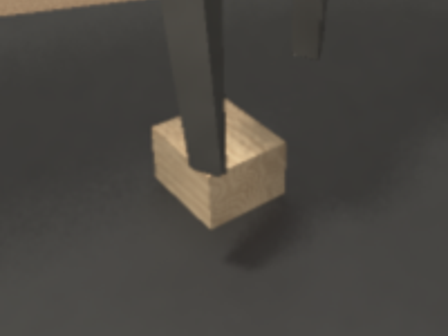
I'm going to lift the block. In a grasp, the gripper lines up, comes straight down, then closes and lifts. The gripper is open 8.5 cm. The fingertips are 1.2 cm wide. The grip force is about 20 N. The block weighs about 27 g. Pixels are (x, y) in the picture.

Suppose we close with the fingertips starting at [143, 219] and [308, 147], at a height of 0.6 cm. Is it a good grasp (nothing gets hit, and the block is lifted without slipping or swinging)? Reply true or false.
true
